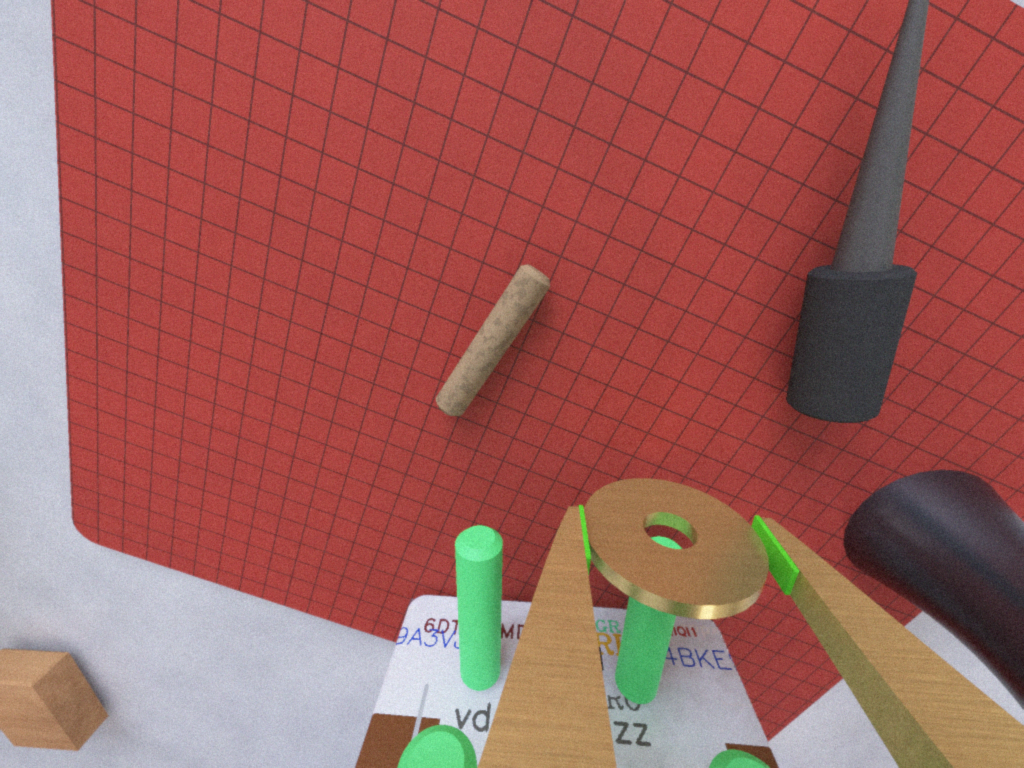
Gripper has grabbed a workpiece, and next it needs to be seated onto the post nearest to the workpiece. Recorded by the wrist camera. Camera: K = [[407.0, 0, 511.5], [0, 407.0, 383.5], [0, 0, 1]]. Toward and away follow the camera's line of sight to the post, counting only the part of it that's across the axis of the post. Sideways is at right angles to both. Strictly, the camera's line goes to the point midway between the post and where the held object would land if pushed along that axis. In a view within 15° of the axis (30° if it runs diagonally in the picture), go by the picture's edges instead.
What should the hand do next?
It's lined up and straight, so slide it straight on.
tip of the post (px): x=664, y=548
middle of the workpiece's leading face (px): x=666, y=542
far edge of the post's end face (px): x=666, y=538
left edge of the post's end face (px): x=647, y=542
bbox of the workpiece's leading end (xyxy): [581, 489, 763, 620]
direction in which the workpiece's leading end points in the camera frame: [-0.02, 0.92, 0.38]
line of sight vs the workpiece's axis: 49.9 degrees
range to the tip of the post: 12.0 cm
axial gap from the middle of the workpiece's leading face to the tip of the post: 2.1 mm
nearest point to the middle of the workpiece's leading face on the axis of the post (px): x=666, y=542
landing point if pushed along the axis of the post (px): x=665, y=548
